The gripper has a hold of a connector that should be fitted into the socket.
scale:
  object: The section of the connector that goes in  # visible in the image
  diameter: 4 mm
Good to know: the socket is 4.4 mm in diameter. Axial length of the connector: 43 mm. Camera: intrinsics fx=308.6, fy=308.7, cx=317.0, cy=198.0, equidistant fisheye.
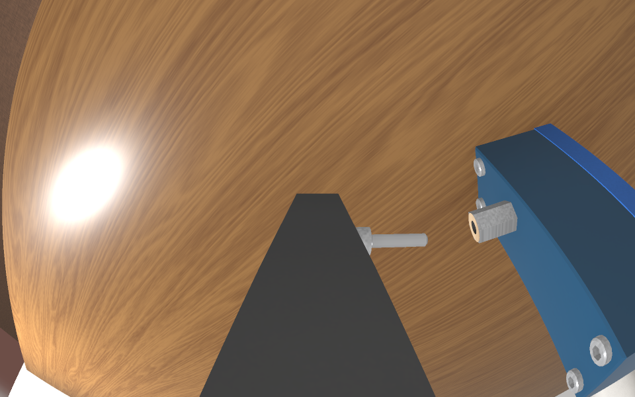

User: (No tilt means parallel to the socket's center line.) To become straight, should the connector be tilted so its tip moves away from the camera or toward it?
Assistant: It should be tilted so its tip moves toward the camera.

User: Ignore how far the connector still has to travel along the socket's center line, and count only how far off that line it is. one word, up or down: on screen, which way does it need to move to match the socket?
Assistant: down

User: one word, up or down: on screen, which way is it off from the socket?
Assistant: up

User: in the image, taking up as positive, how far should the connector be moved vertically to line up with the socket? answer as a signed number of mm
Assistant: -1 mm

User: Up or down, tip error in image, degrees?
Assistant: Down 13°

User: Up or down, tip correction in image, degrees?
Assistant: Up 13°

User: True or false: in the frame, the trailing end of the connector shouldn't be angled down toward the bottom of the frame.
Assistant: False
